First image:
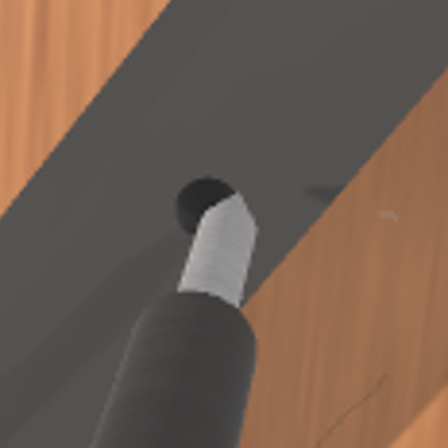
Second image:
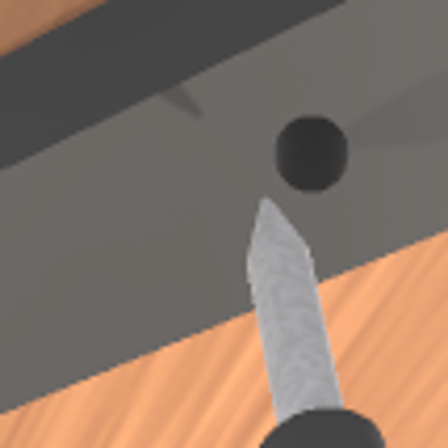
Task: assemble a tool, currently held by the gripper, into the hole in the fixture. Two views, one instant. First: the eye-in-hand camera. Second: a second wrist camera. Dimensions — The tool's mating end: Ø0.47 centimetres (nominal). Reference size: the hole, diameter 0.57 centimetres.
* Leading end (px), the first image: (237, 197)
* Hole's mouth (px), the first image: (207, 208)
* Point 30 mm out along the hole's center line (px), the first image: (237, 369)
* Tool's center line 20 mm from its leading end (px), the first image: (207, 300)
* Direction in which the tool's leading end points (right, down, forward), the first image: [0.20, -0.37, 0.91]
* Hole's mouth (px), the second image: (311, 154)
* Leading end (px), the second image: (266, 201)
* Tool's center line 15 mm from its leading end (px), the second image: (293, 335)
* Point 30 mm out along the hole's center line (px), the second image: (295, 401)
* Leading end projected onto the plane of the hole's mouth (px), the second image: (269, 171)
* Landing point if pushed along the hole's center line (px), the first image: (233, 179)

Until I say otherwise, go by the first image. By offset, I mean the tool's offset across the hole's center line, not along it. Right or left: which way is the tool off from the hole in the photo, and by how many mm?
Right, 2.7 mm

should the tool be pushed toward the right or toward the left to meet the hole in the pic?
toward the left

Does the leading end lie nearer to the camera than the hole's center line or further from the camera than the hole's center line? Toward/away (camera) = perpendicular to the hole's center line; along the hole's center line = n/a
Nearer

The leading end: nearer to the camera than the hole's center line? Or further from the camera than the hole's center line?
Nearer

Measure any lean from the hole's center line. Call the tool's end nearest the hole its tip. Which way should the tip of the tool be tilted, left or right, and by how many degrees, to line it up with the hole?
Left, 11 degrees

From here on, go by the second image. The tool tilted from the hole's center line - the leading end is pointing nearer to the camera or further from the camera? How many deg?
4° nearer

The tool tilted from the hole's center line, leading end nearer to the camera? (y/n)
Yes

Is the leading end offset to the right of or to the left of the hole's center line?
Left

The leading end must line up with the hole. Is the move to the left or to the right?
Right
